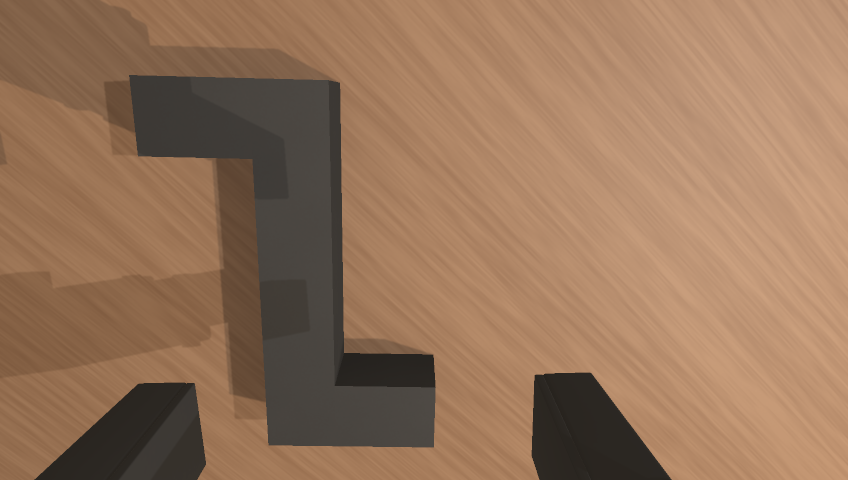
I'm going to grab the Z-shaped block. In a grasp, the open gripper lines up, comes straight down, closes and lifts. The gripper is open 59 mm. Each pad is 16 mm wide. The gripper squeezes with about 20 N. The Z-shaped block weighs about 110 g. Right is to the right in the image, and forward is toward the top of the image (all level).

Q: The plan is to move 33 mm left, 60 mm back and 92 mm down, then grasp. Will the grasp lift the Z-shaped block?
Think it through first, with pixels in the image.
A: Open fingertips: (225, 422) and (385, 418)
Their height above the table: 18 mm
Way in: a finger hits the Z-shaped block at (385, 445).
Answer: No.
